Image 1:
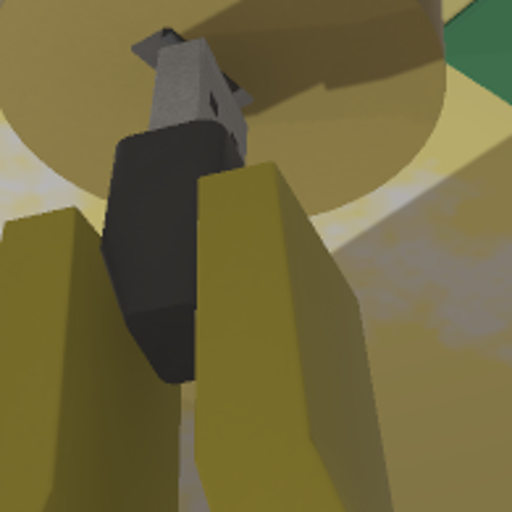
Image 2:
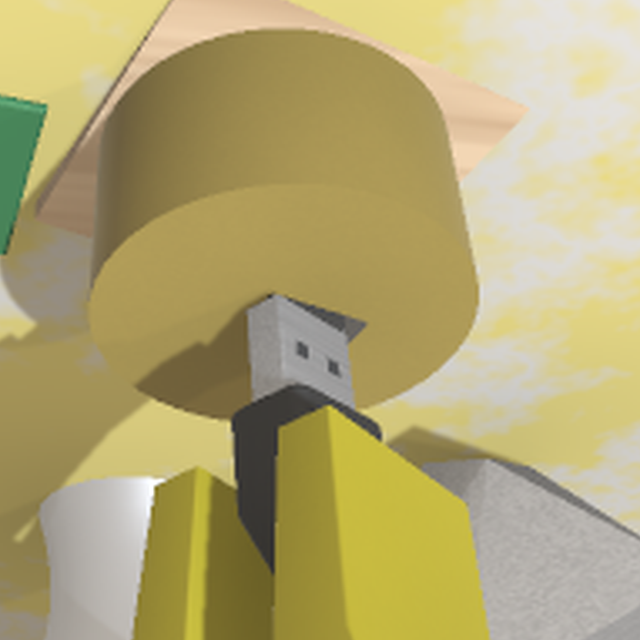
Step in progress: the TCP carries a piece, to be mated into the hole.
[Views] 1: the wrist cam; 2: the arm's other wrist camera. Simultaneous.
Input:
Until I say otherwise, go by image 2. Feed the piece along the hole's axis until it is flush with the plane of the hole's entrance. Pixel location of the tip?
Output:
(297, 317)
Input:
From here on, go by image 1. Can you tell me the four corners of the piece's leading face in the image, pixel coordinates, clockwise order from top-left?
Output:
(158, 46), (204, 35), (248, 126), (204, 136)
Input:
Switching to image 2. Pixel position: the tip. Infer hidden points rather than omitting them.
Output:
(297, 322)
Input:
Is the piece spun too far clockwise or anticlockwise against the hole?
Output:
clockwise
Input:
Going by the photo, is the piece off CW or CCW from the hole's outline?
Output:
It's off 20° CW.
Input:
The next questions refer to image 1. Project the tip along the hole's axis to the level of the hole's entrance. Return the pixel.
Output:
(205, 82)
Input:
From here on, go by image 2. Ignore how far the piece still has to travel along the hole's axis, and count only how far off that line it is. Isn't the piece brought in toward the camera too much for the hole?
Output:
Yes
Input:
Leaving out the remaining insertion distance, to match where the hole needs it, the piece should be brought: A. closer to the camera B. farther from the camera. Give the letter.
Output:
B
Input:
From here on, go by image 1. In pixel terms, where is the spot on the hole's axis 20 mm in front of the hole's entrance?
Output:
(173, 249)
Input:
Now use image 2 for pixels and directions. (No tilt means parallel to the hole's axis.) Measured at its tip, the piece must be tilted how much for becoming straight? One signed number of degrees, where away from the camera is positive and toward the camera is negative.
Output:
+4°
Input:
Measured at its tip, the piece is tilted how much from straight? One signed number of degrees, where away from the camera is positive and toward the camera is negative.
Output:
-4°
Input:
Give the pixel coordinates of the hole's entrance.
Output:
(309, 320)
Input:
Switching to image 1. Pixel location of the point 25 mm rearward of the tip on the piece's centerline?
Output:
(184, 300)
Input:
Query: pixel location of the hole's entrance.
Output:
(193, 74)
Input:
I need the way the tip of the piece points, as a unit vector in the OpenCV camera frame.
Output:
[-0.01, -0.62, 0.78]
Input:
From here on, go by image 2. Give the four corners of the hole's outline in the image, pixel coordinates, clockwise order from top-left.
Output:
(271, 292), (369, 322), (345, 346), (249, 317)
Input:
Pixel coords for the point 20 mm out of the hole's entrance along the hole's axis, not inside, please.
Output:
(325, 479)
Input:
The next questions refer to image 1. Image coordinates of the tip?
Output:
(204, 87)
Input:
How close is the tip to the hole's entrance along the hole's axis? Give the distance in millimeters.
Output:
0.6 mm
